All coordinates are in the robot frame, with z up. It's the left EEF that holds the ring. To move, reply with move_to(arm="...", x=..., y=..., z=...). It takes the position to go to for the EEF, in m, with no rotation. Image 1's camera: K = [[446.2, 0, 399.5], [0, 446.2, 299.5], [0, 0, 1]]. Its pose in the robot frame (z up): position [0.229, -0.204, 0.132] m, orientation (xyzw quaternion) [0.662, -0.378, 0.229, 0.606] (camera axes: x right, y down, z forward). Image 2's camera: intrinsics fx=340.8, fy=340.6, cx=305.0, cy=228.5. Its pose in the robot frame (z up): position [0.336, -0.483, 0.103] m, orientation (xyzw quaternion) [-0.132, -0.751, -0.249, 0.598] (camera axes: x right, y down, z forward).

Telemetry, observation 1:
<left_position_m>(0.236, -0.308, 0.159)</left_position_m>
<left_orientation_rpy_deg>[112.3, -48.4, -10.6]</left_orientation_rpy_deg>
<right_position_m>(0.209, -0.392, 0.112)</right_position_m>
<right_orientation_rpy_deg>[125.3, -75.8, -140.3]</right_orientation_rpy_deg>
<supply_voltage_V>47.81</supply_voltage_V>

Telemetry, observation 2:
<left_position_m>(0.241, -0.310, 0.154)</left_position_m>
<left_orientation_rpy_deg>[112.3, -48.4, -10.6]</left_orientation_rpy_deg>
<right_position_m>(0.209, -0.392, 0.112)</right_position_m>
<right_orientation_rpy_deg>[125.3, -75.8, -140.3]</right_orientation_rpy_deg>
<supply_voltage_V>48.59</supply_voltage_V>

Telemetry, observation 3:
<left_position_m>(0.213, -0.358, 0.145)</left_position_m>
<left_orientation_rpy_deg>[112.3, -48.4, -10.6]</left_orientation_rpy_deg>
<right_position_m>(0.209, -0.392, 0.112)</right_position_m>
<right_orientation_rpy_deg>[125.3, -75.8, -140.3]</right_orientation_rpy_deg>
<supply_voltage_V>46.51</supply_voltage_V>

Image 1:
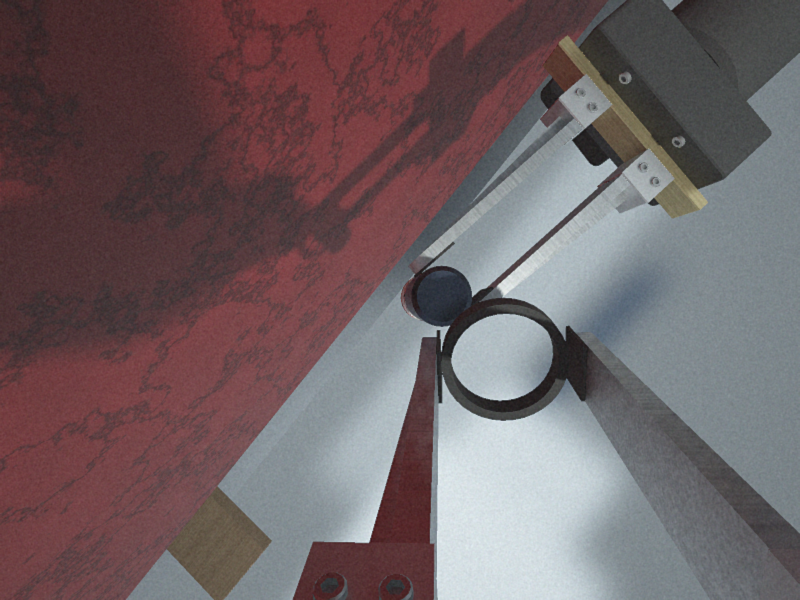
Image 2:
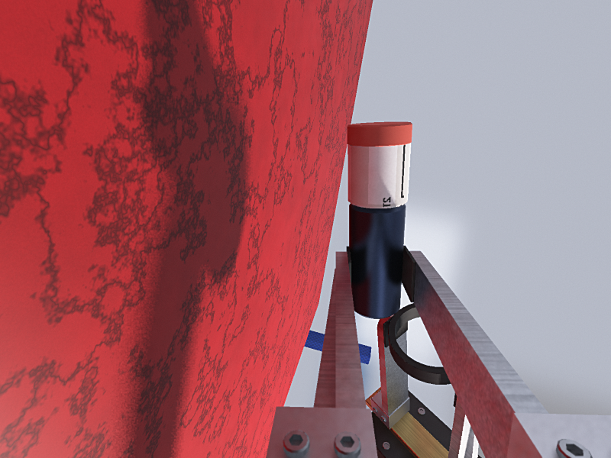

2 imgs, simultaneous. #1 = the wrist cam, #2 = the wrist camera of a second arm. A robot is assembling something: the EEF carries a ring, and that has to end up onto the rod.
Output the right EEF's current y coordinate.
-0.392
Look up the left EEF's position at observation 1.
(0.236, -0.308, 0.159)
